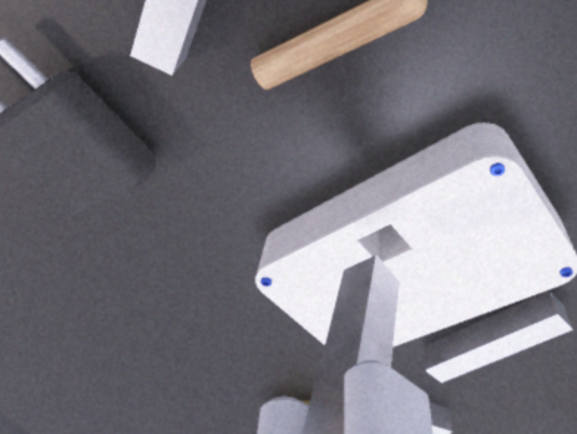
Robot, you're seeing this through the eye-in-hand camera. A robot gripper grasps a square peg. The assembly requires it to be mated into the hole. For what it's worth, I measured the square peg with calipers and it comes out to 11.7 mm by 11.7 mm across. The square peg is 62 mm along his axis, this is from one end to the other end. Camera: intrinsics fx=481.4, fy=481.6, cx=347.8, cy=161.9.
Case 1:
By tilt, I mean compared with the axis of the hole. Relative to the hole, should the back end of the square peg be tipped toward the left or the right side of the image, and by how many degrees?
Toward the right side, 6 degrees
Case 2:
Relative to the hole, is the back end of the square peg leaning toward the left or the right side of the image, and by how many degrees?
Toward the left side, 6 degrees
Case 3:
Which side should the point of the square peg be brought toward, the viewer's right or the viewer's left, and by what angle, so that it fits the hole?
The viewer's left, 6°
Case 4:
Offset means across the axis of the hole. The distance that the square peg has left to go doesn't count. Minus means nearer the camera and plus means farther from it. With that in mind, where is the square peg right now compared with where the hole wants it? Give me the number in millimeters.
-6.2 mm
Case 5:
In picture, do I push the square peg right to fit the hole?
Yes
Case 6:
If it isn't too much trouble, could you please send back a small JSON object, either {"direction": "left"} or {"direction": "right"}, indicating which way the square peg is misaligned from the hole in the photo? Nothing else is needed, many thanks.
{"direction": "left"}
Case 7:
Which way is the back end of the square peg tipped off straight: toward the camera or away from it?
The back end is tipped toward the camera.
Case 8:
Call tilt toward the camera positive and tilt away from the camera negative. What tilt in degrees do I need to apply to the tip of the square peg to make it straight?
+4°
